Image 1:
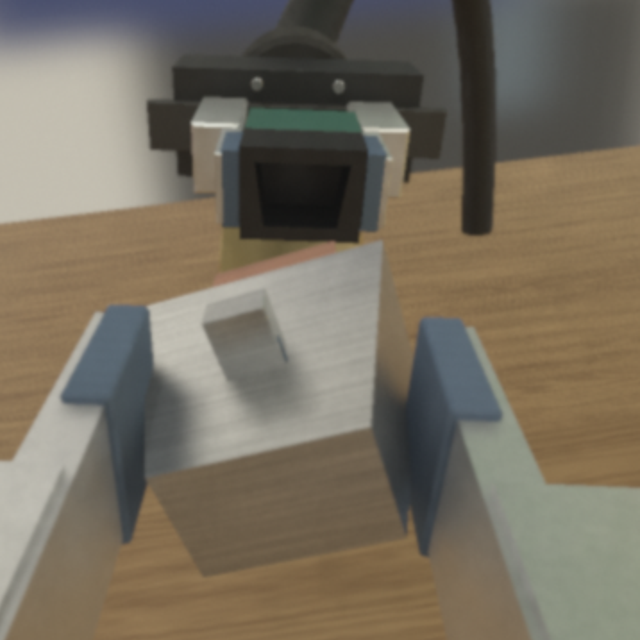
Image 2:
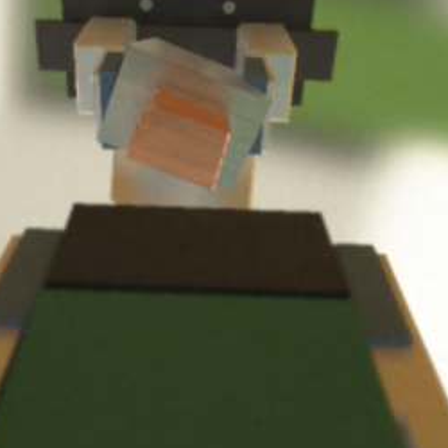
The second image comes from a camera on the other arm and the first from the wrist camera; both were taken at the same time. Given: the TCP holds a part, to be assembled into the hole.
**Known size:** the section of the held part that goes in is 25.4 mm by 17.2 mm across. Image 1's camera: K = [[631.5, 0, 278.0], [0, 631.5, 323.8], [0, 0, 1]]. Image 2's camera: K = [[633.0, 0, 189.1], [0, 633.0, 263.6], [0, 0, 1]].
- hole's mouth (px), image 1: (301, 196)
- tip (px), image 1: (287, 291)
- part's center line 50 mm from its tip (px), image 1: (281, 454)
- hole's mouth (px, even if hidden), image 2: (193, 286)
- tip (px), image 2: (181, 148)
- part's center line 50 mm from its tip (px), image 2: (184, 90)
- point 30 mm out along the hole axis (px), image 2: (194, 204)
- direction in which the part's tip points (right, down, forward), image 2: [-0.01, 0.53, -0.85]
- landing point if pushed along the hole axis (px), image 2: (173, 302)
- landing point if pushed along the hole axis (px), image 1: (290, 185)
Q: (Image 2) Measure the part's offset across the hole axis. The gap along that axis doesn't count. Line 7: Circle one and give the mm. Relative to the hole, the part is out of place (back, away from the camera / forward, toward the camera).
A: Back, away from the camera, 3 mm
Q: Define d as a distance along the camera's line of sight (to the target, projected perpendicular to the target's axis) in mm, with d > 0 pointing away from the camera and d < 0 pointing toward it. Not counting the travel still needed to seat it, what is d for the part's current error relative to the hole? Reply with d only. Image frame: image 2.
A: 3
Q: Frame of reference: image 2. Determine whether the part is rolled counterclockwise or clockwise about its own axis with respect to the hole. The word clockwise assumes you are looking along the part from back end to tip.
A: counterclockwise
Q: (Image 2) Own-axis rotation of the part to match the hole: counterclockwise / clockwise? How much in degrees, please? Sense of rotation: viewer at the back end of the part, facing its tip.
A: clockwise, 20°
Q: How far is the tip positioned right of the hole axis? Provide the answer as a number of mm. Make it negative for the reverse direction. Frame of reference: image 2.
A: -3
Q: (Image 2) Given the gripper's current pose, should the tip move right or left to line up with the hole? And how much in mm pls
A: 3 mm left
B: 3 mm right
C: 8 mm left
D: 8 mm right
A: B
